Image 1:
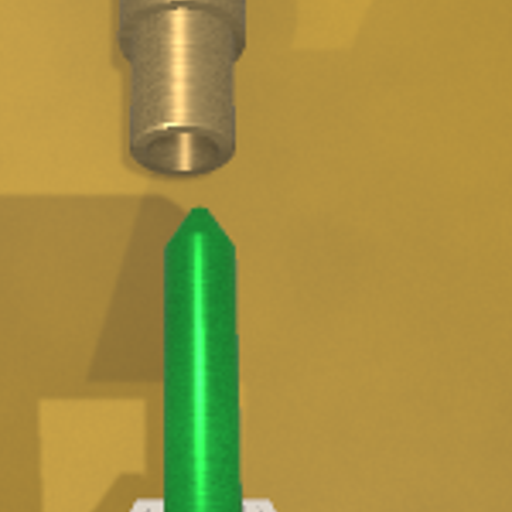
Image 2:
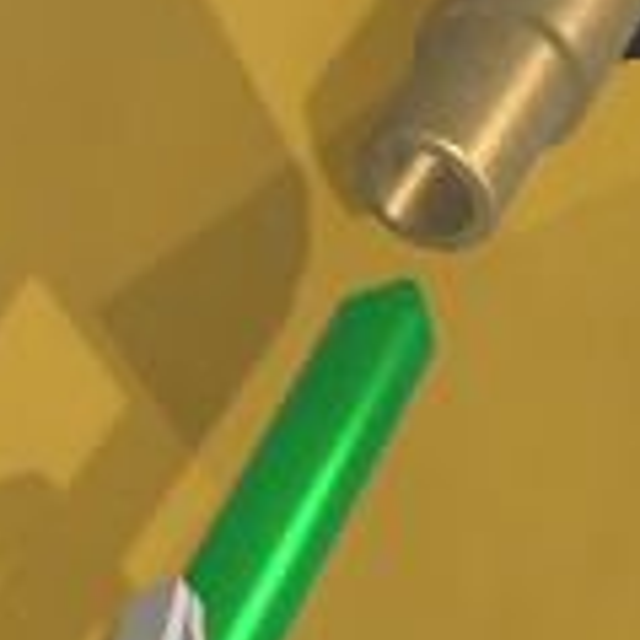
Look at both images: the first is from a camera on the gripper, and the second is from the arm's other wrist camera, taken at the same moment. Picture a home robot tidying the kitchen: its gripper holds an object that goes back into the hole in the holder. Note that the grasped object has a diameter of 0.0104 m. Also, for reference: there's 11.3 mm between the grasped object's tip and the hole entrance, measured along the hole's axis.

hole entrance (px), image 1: (182, 152)
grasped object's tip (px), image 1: (199, 212)
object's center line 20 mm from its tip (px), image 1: (200, 340)
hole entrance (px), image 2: (422, 195)
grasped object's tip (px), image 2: (408, 288)
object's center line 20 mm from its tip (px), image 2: (325, 438)
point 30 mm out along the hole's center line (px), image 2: (284, 409)
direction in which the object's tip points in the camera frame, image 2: [0.46, -0.75, 0.47]
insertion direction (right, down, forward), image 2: [0.51, -0.75, 0.43]
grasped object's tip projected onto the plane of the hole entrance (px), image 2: (456, 211)
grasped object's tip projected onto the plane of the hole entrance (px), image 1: (199, 142)
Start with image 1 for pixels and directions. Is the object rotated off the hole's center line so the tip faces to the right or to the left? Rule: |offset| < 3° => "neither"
neither
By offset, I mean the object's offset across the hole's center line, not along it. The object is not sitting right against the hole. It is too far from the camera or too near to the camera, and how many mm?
Too near to the camera, by 3.0 mm.
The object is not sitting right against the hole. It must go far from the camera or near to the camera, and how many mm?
Far from the camera, by 3.0 mm.
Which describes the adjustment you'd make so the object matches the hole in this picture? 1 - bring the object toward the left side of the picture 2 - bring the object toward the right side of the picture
1
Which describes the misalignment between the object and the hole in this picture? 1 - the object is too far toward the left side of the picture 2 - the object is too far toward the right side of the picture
2
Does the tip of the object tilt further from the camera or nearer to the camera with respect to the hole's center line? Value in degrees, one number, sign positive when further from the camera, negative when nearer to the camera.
4
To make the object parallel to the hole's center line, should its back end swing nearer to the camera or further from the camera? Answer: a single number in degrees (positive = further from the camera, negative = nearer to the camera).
4
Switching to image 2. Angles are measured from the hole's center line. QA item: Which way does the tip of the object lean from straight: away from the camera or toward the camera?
The tip leans 3° away from the camera.
